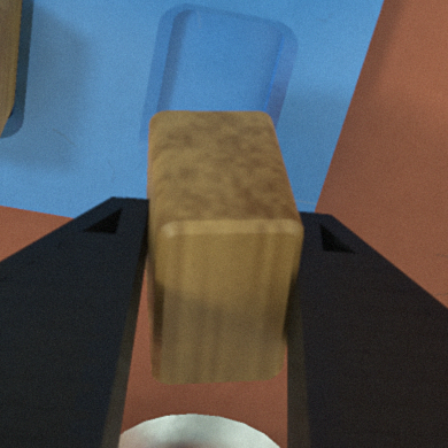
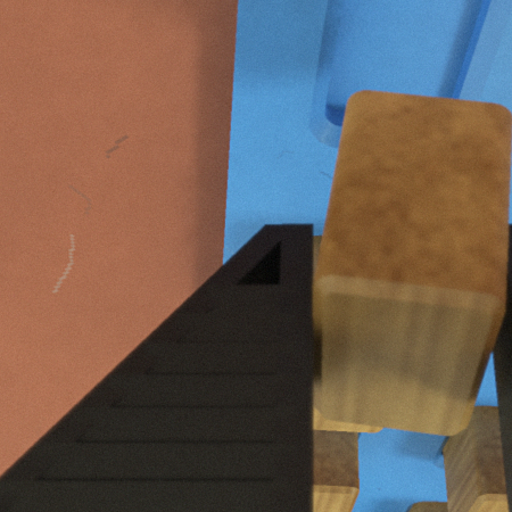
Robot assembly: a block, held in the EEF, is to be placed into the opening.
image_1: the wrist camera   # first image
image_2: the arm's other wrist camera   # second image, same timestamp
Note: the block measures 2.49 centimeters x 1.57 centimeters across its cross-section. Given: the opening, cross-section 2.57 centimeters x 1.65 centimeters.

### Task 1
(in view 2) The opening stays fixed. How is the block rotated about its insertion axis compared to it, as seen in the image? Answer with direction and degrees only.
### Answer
counterclockwise 6.9 degrees

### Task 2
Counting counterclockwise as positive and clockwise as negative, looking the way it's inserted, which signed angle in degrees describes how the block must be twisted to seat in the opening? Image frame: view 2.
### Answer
-6.9°

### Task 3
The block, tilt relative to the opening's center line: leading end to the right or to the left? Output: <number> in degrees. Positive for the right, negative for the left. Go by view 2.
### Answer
+8.7

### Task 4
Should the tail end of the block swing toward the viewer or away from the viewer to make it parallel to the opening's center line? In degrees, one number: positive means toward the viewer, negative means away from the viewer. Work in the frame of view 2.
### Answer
+0.1

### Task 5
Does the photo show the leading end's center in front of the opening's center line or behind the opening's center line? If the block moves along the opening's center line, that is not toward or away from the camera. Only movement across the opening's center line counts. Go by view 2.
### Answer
In front

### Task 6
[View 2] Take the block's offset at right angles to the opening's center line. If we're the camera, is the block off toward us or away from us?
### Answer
toward us

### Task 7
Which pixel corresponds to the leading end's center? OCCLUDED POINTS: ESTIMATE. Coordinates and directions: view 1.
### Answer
[205, 185]

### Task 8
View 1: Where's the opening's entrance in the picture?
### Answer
[214, 98]

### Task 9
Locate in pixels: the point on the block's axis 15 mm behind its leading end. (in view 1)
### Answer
[217, 261]

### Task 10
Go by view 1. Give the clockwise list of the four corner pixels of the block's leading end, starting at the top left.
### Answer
[156, 112], [264, 113], [248, 249], [151, 251]

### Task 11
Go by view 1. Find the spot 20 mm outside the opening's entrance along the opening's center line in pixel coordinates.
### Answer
[207, 179]

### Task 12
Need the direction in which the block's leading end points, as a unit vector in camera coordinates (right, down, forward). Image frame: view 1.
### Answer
[-0.13, -0.54, 0.83]

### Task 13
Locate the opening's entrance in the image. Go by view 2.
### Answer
[405, 62]

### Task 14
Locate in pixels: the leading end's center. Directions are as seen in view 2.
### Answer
[419, 179]

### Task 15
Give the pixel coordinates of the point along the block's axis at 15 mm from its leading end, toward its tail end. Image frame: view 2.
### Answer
[405, 296]

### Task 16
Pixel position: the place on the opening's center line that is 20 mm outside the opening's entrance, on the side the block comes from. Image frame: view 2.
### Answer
[416, 188]

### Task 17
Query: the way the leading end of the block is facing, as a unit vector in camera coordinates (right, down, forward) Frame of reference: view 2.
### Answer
[0.15, -0.83, 0.53]

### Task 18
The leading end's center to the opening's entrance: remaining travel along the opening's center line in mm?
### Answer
19.9 mm

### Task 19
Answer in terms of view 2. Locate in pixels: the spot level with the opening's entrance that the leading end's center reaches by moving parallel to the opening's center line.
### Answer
[408, 54]

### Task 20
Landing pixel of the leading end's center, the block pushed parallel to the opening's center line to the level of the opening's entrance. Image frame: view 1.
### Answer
[213, 104]

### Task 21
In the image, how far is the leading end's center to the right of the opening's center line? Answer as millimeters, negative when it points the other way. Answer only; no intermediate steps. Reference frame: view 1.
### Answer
-0.2

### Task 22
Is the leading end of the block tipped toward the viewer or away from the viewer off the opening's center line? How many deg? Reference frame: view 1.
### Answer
1.5° away

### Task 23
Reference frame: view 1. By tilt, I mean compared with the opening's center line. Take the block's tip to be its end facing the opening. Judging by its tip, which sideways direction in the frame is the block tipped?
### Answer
Left

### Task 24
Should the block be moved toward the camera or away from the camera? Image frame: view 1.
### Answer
toward the camera

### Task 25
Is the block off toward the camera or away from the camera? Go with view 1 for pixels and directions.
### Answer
away from the camera
